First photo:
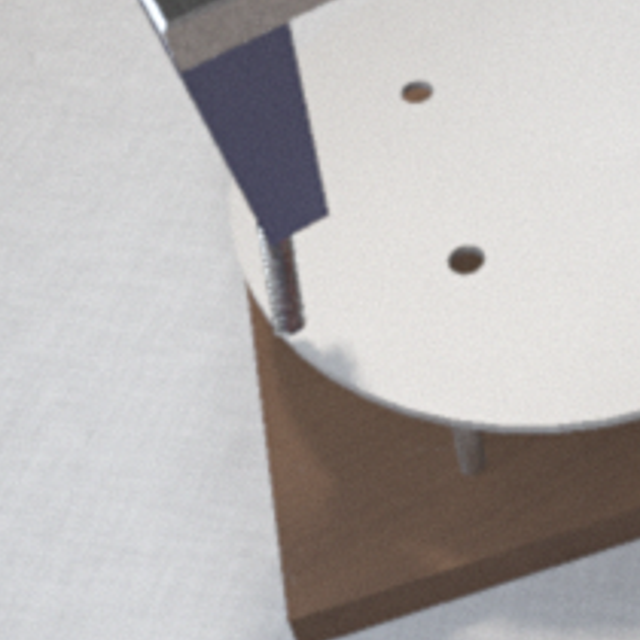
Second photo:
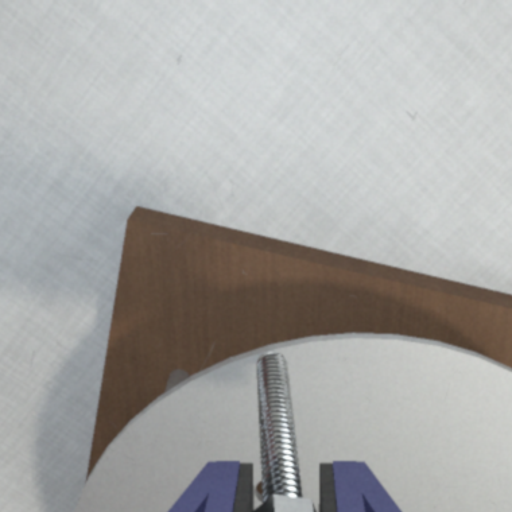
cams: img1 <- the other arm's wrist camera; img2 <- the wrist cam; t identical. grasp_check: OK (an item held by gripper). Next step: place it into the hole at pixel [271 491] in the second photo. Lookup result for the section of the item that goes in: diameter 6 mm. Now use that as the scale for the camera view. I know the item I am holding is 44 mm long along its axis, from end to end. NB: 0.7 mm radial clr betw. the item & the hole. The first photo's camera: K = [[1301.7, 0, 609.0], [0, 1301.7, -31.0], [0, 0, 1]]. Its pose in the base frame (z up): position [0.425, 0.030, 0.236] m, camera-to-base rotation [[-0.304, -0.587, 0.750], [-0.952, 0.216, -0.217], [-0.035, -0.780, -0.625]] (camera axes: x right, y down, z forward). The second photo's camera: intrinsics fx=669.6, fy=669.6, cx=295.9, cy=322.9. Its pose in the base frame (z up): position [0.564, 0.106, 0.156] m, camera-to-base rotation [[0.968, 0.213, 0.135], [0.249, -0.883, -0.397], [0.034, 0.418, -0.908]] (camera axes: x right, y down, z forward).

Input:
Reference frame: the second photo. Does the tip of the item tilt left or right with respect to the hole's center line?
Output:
left
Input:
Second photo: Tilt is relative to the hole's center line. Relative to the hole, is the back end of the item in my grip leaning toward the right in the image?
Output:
Yes
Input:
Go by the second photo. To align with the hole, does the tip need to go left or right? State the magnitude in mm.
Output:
0 mm
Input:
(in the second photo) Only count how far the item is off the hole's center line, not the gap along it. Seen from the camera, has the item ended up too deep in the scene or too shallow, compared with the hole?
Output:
Too shallow
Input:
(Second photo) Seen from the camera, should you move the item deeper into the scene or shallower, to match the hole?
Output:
Deeper
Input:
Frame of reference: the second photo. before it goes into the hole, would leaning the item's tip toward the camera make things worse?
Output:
yes
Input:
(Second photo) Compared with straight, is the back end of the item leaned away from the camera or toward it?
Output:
Away from the camera
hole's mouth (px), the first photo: (466, 259)
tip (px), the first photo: (289, 324)
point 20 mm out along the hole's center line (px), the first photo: (454, 188)
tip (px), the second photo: (271, 363)
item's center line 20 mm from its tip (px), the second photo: (277, 432)
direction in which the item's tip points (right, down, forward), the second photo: [-0.08, -0.51, 0.86]
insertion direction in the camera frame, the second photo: [-0.03, -0.42, 0.91]
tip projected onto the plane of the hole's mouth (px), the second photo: (271, 351)
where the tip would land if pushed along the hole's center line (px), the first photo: (295, 342)
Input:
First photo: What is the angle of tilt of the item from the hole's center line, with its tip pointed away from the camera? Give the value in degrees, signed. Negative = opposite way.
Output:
-4
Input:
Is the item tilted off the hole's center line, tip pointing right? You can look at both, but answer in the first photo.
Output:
no
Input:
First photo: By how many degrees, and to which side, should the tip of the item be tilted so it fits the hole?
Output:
5° to the right
